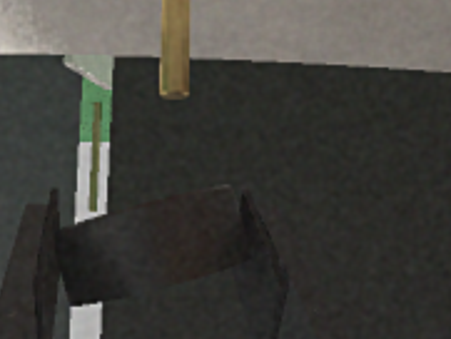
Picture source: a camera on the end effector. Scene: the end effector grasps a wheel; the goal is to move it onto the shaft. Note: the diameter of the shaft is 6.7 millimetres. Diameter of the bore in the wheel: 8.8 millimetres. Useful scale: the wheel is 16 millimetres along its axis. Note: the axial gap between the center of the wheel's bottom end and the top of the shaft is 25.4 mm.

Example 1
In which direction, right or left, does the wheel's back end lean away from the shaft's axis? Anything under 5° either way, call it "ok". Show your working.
Leading end at (141, 210)
10 mm back along its center line: (153, 255)
If it were straight, that would be at (139, 256)
The difference has a component of 13.9 px right
At about 4.69 px/mm, that's 13.9 / 4.69 = 3.0 mm
Its back end leans asin(3.0 / 10) = 17° that way, so its leading end points left
=> right
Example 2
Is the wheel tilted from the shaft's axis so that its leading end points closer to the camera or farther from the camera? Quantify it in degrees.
0°
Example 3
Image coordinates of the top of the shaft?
(174, 96)
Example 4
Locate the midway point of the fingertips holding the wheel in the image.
(149, 230)
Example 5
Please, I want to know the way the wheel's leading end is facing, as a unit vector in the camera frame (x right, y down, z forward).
[-0.25, -0.95, 0.19]
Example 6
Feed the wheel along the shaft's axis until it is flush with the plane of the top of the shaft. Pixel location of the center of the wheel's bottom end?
(145, 94)
